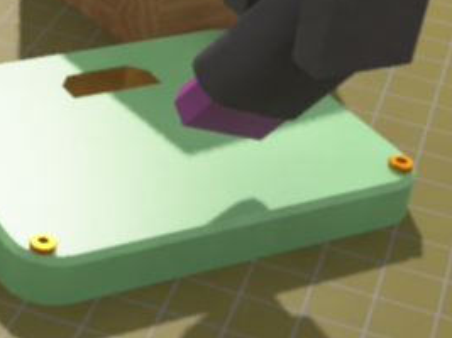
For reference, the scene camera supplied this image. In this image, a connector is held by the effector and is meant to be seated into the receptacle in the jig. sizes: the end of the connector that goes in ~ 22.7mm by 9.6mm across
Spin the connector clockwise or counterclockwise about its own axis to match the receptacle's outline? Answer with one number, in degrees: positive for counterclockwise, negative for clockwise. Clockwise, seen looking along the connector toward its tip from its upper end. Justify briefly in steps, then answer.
Across its tip, its midline runs from (206, 94) to (221, 134)
Matched to the receptacle, that would run from (205, 94) to (222, 134)
So it's rolled about 2° clockwise
Final answer: 2
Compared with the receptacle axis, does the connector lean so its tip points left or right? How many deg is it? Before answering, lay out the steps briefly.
Tip at (214, 114)
20 mm back along its center line: (282, 58)
If it were straight, that would be at (229, 27)
The difference has a component of 57.2 px right
At about 5.21 px/mm, that's 57.2 / 5.21 = 11.0 mm
Its upper end leans asin(11.0 / 20) = 33° that way, so its tip points left
Final answer: left, 33°
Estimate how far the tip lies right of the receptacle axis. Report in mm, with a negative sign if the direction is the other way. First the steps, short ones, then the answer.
Tip at (214, 114), receptacle at (107, 80)
Gap along the axis ≈ 14.2 mm
Pushed straight in, it lands at (204, 173)
Its miss has a component of 108.6 px right
Scale that way ≈ 4.63 px/mm
Offset = 108.6 / 4.63 = 23.5 mm
Final answer: 23.5
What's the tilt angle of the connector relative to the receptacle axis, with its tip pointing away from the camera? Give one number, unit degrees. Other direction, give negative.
11
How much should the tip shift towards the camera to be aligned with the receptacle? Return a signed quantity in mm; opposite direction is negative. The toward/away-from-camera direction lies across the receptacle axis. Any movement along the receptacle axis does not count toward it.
-33.0
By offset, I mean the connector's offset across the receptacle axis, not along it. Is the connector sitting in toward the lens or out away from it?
in
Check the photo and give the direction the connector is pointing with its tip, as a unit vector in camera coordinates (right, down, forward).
[-0.57, 0.56, 0.59]
